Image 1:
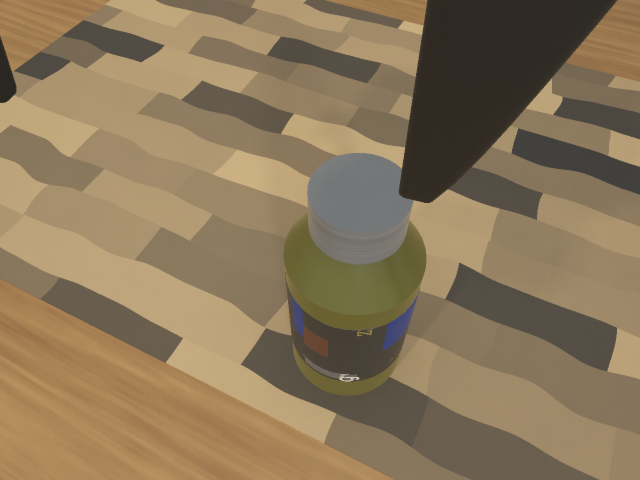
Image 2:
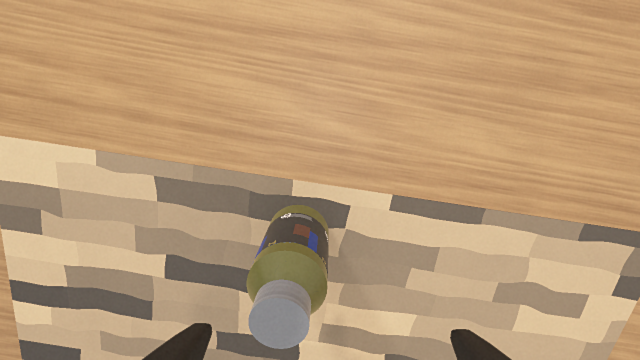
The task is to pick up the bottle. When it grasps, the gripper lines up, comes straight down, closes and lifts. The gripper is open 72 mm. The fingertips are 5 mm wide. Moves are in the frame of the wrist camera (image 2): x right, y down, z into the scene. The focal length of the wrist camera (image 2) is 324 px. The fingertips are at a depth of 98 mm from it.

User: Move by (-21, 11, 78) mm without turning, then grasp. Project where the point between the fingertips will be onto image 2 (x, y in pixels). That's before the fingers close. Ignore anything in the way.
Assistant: (285, 285)

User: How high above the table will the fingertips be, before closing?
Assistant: 64 mm

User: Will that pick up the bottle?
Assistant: Yes.
